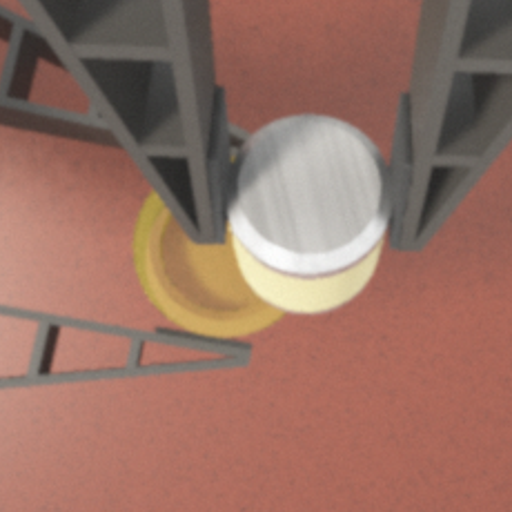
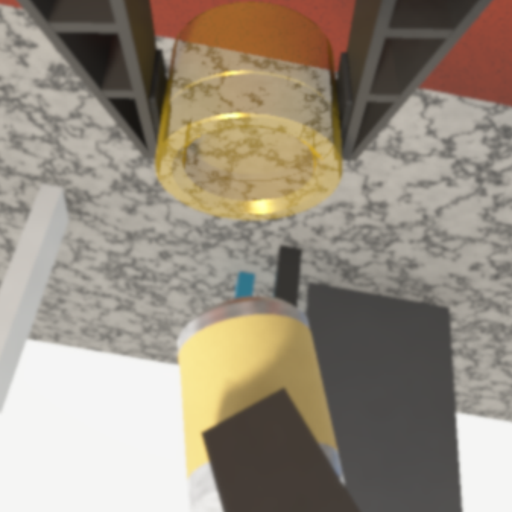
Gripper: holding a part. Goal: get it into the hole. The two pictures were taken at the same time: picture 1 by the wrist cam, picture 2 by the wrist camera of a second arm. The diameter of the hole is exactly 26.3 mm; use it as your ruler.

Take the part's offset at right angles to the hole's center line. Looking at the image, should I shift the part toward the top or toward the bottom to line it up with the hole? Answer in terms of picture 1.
Shift it toward the top of the image.

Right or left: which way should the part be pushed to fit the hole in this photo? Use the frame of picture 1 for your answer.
It should be pushed to the left.

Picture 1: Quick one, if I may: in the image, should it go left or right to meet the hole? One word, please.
left

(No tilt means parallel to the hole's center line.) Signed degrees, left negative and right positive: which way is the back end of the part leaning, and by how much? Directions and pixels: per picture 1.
-5°

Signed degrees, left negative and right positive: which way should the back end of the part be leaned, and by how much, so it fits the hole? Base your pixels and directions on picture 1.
+5°

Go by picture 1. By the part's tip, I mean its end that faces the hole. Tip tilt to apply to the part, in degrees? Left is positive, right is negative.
+5°

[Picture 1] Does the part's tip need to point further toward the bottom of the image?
No

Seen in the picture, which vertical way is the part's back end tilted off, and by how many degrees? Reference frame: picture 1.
Up, 11°
